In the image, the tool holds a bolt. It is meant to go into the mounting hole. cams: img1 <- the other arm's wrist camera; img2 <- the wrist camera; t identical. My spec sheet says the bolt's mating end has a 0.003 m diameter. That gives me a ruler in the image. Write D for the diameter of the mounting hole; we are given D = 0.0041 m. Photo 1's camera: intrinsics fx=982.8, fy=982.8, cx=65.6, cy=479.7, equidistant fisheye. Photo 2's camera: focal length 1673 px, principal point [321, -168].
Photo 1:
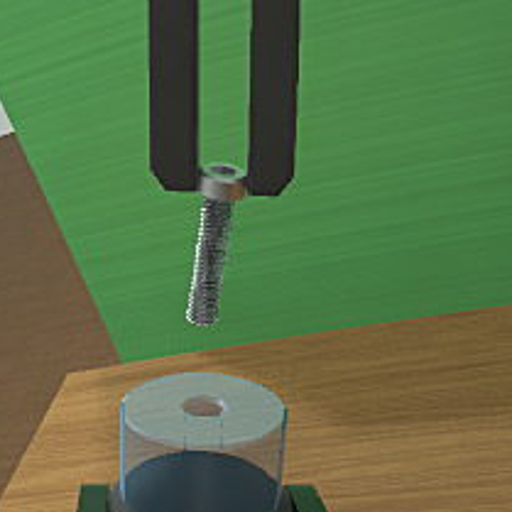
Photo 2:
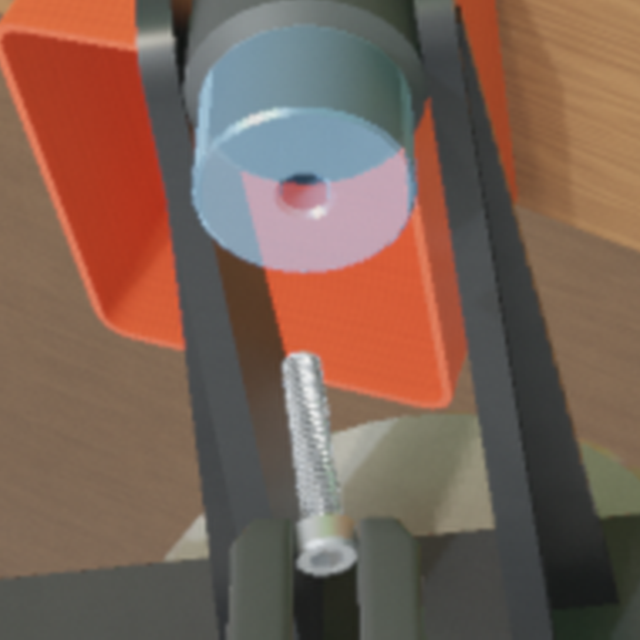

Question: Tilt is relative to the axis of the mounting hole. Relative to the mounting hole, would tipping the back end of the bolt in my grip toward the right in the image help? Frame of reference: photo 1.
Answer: No
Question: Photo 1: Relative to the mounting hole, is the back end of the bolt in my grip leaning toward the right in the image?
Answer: Yes
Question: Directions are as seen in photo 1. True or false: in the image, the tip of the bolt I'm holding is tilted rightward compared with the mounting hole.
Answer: False
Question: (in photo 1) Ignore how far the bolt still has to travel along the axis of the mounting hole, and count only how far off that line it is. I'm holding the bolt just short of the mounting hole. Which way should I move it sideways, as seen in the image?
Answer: Right.
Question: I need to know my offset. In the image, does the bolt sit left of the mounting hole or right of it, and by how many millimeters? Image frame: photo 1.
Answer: Left of it, 0.6 mm
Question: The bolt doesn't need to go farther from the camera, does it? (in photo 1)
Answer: Yes, it does.
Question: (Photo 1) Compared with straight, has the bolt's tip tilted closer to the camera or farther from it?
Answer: Farther from the camera.
